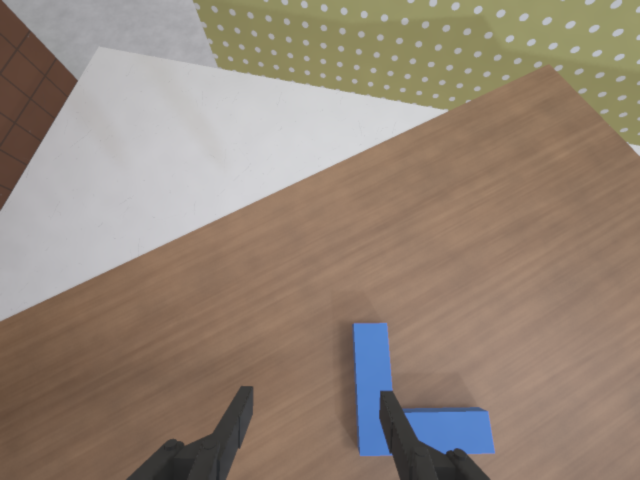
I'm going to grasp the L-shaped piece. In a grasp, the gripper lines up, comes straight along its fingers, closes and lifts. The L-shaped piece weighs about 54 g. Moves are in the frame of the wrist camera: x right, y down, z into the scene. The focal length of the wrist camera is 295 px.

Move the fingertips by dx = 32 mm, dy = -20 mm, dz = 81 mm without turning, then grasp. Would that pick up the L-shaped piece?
Yes.

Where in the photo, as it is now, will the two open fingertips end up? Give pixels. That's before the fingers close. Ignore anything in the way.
[314, 322] and [398, 325]

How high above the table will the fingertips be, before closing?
13 mm

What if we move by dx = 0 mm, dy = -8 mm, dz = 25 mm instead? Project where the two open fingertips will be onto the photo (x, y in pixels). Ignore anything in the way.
[262, 365] and [371, 368]

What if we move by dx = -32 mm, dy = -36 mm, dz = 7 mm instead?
[200, 330] and [320, 333]

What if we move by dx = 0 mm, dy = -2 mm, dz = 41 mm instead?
[266, 364] and [367, 367]

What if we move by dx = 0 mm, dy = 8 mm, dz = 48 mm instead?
[268, 374] and [365, 377]
